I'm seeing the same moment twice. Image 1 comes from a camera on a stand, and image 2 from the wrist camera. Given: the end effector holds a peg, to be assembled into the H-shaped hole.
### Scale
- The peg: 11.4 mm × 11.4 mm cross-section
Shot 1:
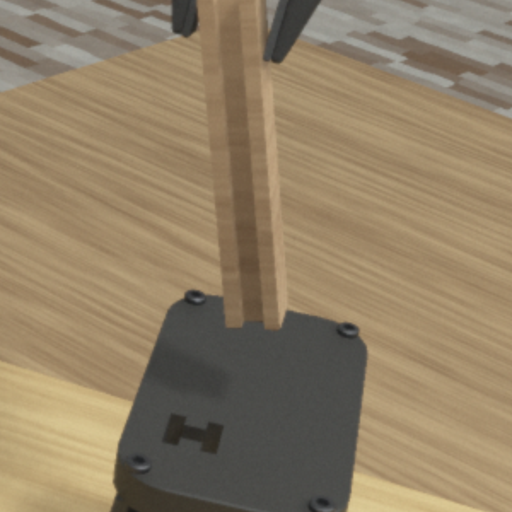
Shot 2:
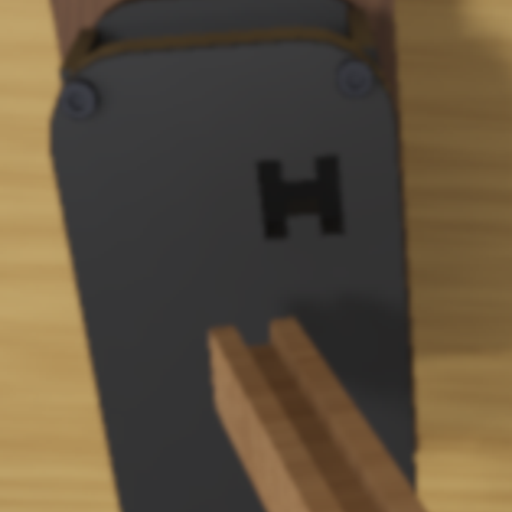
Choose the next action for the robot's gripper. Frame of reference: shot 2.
Tilt the peg's rear end 13.5 degrees left, pivoting on its tip. Turn it 2.6 degrees counterclockwise, as seen from its rear end. Shift the peg 6.9 mm right and 15.2 mm toward the camera. Then guide it straight in.
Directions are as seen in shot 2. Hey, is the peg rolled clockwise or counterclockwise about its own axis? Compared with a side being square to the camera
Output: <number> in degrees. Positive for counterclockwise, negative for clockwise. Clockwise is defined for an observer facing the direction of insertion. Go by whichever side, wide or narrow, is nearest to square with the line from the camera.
-23.9
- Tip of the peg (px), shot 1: (257,317)
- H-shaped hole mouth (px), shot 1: (193,433)
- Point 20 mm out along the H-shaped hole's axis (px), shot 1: (207,352)
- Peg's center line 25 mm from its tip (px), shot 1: (248,210)
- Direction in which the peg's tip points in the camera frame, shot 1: [0.11, 0.92, 0.37]
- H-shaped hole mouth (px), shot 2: (301,198)
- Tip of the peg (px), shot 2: (253,361)
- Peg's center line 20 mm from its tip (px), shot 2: (290,424)
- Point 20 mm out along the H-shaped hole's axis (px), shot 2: (304,247)
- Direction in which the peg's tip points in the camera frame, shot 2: [-0.32, -0.49, 0.81]
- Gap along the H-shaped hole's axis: 22.5 mm
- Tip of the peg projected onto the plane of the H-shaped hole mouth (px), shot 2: (255,297)
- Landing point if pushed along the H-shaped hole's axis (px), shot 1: (240,406)
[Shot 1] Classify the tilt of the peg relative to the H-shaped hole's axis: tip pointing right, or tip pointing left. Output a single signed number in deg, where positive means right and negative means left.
13.6
